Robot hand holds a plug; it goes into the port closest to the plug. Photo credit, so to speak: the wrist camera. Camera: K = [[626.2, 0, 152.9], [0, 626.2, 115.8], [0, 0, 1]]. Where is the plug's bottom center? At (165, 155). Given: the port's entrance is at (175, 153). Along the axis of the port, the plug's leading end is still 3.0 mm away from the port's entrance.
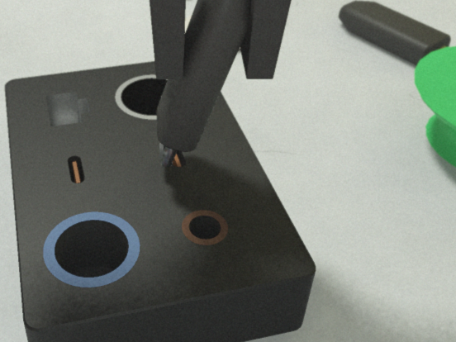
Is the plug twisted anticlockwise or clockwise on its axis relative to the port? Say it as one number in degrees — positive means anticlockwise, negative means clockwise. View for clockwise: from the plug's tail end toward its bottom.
-13.2
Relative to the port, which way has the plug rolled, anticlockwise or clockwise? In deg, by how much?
13.2 degrees clockwise
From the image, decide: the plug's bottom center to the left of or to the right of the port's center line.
left
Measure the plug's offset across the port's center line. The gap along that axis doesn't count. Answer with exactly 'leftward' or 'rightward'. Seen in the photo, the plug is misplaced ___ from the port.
leftward
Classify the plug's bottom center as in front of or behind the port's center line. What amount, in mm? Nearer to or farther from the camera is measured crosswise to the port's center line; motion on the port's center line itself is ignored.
4.0 mm in front
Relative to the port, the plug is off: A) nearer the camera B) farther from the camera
A
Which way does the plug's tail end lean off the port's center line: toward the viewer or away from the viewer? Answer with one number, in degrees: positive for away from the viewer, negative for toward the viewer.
3.6
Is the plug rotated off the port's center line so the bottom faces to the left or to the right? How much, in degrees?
16.7 degrees left
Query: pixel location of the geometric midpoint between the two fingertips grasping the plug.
(212, 59)
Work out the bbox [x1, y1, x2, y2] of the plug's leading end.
[159, 142, 171, 168]
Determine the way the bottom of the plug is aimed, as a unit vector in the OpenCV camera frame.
[-0.29, 0.78, 0.55]
